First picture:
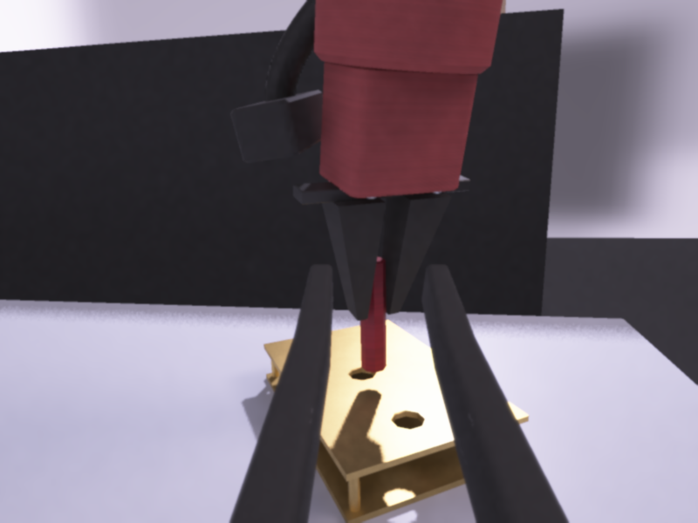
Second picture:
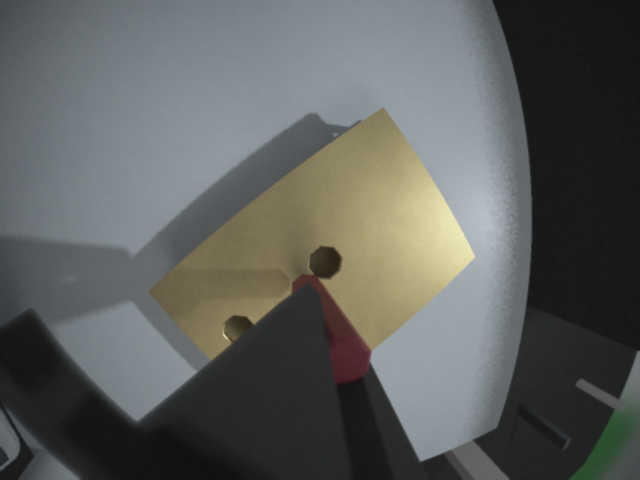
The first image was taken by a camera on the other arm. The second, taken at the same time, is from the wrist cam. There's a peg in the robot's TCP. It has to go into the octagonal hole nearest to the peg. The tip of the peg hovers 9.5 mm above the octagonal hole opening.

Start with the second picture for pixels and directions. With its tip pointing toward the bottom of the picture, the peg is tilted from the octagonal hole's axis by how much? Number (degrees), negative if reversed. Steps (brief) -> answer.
Tip at (306, 288)
50 mm back along its center line: (332, 340)
If it were straight, that would be at (332, 340)
The difference has a component of 0.0 px toward the bottom of the picture
At about 3.29 px/mm, that's 0.0 / 3.29 = 0.0 mm
Its rear end leans asin(0.0 / 50) = 0° that way
=> 0
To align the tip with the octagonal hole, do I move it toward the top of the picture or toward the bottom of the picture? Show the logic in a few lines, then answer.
Tip at (306, 288), octagonal hole at (325, 262)
Gap along the axis ≈ 9.5 mm
Pushed straight in, it lands at (304, 282)
Its miss has a component of 19.2 px toward the bottom of the picture
Scale that way ≈ 2.11 px/mm
Offset = 19.2 / 2.11 = 9.1 mm
=> Up
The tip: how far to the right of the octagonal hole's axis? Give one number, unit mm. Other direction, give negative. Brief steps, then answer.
Tip at (306, 288), octagonal hole at (325, 262)
Gap along the axis ≈ 9.5 mm
Pushed straight in, it lands at (304, 282)
Its miss has a component of 21.2 px to the left
Scale that way ≈ 2.14 px/mm
Offset = 21.2 / 2.14 = 9.9 mm
=> -9.9
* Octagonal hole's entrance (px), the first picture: (362, 373)
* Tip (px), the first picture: (373, 367)
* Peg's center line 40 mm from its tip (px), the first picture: (372, 299)
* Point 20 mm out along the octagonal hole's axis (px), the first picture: (361, 342)
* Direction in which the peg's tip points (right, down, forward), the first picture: [0.03, 0.97, 0.24]
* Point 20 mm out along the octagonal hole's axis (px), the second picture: (335, 272)
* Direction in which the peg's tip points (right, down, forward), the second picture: [-0.18, -0.12, 0.98]
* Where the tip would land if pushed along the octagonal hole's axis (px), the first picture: (374, 383)
